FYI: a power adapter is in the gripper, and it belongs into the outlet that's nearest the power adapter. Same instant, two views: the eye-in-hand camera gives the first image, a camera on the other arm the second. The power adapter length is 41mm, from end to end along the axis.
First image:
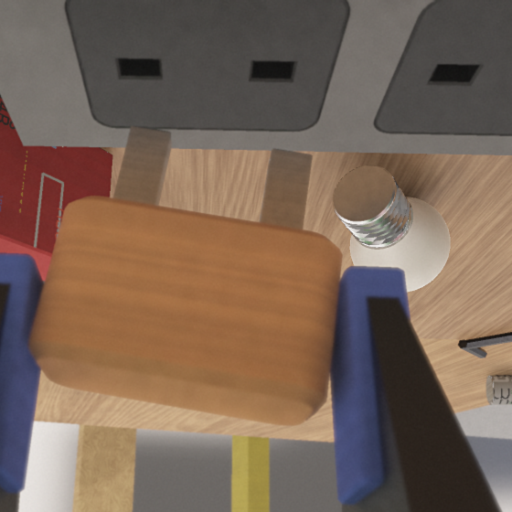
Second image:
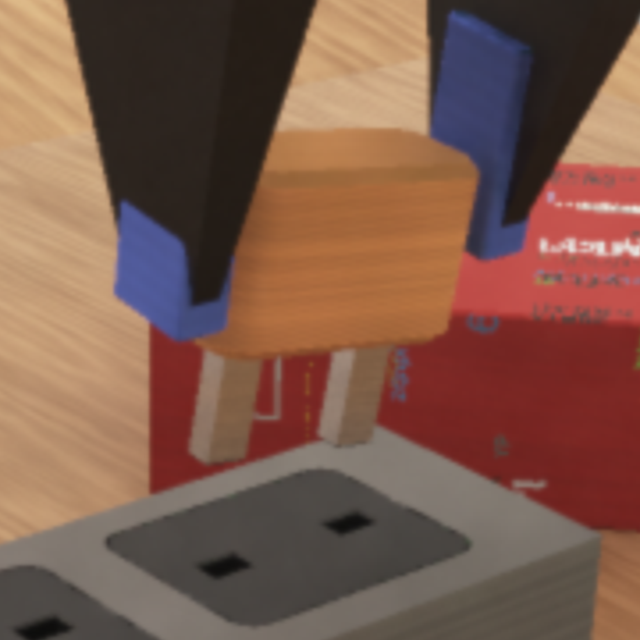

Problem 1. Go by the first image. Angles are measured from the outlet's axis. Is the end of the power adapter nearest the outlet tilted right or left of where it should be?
right
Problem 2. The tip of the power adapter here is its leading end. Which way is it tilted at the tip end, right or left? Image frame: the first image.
right
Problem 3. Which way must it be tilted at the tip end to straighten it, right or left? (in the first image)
left
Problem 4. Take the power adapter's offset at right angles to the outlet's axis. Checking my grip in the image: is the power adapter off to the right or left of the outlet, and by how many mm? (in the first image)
Right, 2.7 mm
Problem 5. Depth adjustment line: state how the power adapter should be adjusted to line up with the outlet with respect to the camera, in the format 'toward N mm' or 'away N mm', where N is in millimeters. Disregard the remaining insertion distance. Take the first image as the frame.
away 1.1 mm
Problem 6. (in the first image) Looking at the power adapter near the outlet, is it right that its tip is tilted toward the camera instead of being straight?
No
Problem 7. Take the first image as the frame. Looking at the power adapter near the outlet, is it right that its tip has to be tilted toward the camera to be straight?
Yes
